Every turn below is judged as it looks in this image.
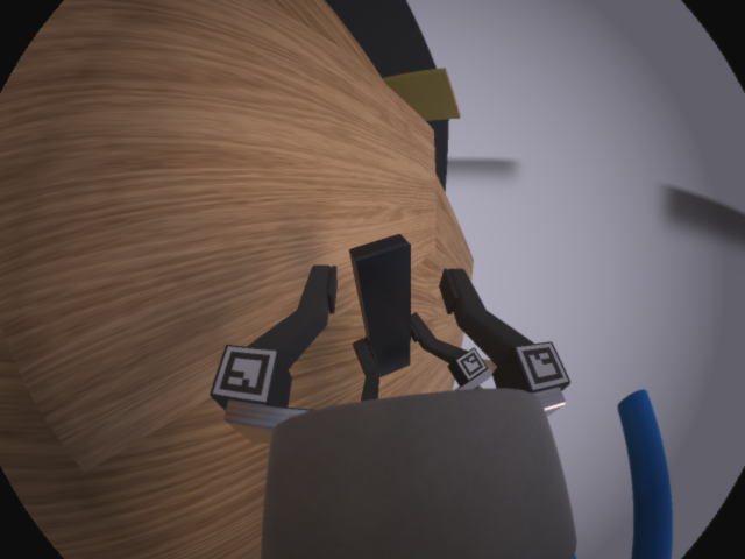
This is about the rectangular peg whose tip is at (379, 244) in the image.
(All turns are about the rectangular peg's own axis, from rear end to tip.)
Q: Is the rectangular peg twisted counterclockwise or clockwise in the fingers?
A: clockwise
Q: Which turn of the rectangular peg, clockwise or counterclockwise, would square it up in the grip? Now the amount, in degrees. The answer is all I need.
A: counterclockwise, 5°
